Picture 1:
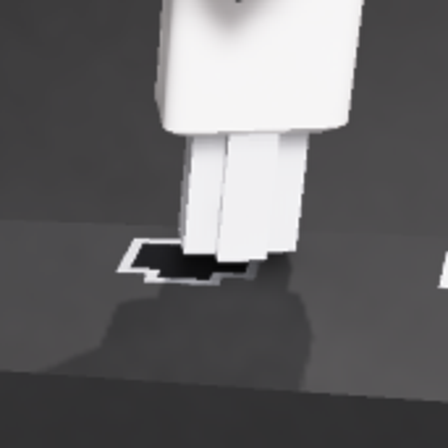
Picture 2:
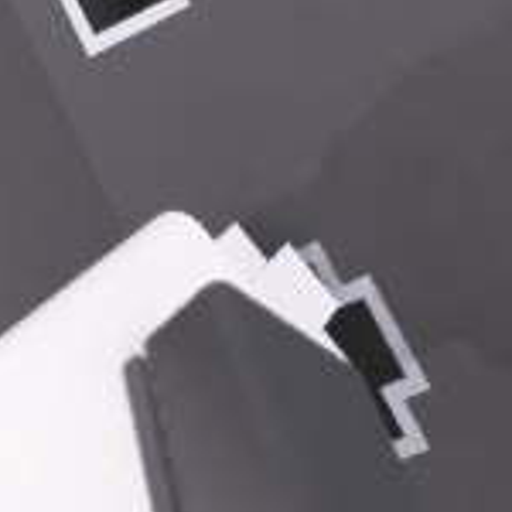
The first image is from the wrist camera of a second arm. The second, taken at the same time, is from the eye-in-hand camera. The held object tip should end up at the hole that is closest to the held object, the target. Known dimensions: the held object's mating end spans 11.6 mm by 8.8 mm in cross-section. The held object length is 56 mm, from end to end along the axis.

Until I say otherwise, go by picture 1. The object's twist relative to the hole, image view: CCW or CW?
CCW

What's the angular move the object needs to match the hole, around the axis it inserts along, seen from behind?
15 degrees clockwise

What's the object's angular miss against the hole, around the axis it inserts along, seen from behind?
15 degrees counterclockwise

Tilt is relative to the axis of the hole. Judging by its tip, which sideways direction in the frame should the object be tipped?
Right

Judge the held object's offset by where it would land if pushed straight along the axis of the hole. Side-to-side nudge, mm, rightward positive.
-4 mm

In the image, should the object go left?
Yes
